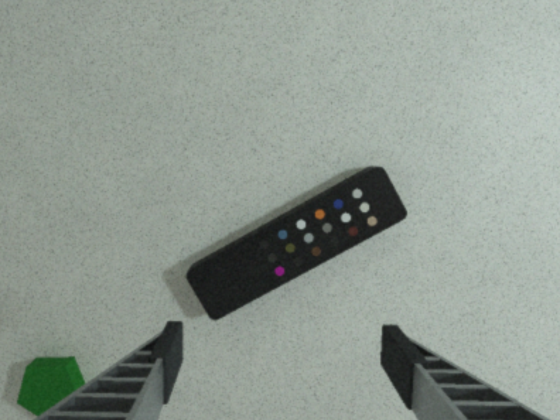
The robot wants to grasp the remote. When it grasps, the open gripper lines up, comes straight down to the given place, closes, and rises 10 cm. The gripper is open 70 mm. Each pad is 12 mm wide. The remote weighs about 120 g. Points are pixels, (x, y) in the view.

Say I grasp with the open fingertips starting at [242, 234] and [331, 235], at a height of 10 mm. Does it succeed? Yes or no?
No
